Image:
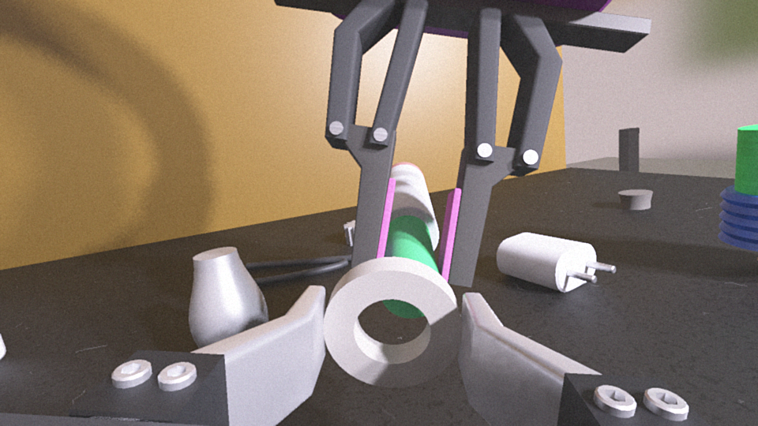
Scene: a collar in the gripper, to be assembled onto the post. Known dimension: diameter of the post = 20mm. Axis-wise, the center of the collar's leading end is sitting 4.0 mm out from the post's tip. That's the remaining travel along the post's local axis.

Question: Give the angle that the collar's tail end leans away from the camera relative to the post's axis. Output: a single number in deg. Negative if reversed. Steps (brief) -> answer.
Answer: If it were straight, the collar would be seen about 34° from end-on
It's seen about 34° from end-on
Its tail end leans 34 - 34 = 0°
=> 0
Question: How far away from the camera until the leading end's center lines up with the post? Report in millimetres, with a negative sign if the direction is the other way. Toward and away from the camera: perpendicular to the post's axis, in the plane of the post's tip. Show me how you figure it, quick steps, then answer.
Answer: Leading end at [392, 315], post at [411, 292]
Gap along the axis ≈ 4.0 mm
Pushed straight on, it lands at [392, 308]
Its miss has a component of 15.9 px away from the camera
Scale that way ≈ 2.68 px/mm
Offset = 15.9 / 2.68 = 5.9 mm
=> -5.9
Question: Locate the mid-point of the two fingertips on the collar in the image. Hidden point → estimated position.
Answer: [392, 325]
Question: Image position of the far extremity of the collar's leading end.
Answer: [394, 367]
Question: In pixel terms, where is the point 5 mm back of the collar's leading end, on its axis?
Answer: [392, 324]
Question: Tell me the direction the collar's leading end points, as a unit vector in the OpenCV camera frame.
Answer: [0.06, -0.32, 0.94]
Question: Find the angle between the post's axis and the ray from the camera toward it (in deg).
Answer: 31
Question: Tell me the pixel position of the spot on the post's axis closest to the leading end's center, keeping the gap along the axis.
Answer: [411, 298]
